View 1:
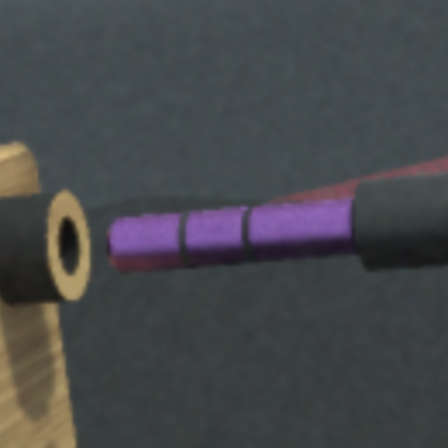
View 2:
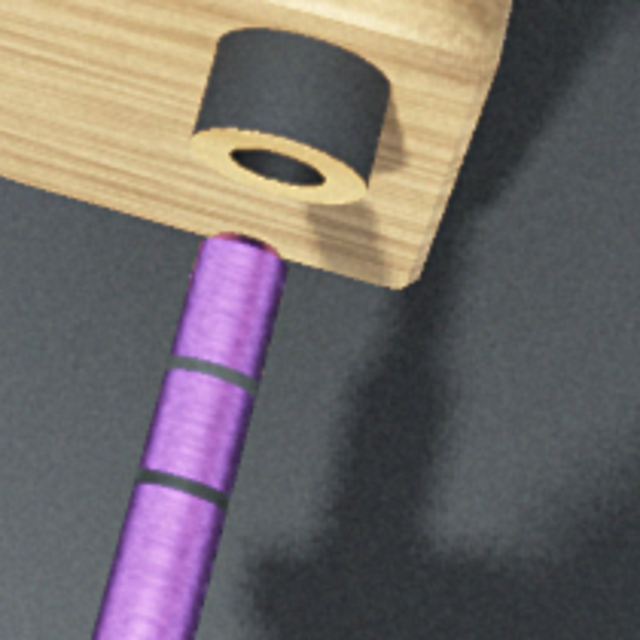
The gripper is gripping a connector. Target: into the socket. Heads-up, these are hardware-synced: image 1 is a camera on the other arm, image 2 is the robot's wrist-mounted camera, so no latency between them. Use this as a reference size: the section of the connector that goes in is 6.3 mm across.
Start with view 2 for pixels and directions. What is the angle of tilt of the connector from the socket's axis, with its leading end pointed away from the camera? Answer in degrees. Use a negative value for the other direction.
0

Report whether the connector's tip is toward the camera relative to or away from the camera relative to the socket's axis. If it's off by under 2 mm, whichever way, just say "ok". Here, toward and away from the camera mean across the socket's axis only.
ok

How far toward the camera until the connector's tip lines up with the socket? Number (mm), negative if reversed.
0.4

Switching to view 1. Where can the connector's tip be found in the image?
x=113, y=246

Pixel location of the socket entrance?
x=68, y=245

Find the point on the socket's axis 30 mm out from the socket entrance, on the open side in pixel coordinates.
x=317, y=225

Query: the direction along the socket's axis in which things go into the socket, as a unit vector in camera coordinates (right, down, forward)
[-0.95, 0.10, 0.31]

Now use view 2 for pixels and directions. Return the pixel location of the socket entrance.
x=277, y=167

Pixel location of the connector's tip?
x=247, y=244

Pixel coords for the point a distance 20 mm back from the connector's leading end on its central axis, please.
x=169, y=539

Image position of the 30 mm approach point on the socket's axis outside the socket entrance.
x=161, y=610

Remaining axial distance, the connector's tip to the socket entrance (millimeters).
5.7 mm

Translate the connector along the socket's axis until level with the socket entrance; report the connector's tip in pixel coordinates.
x=268, y=166

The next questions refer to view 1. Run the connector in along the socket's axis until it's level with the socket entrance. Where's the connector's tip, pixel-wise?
x=67, y=250
